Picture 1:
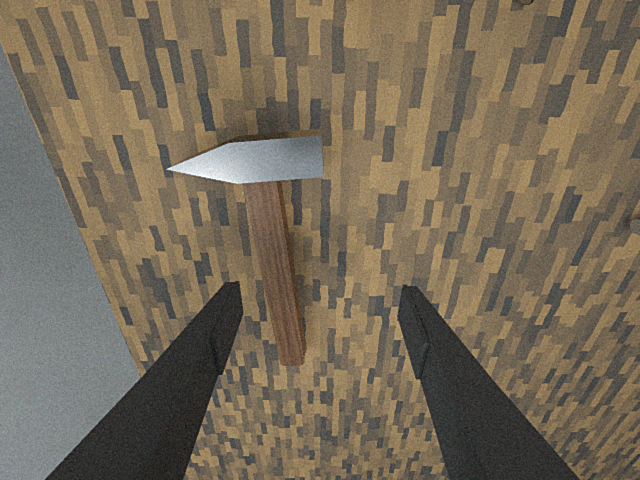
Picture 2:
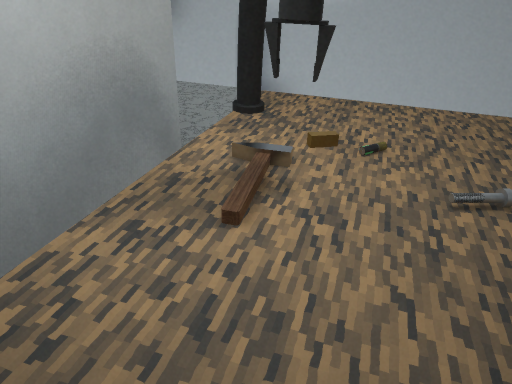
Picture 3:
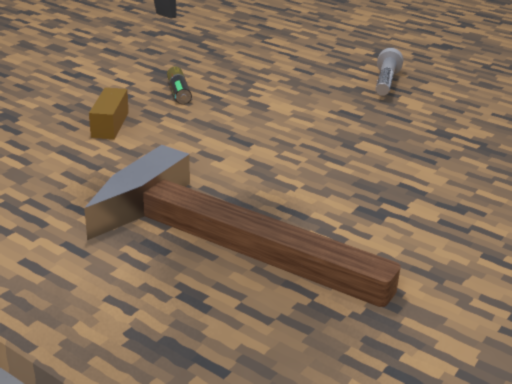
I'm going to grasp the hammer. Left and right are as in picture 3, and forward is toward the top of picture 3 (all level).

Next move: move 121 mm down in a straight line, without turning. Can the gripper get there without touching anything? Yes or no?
Yes
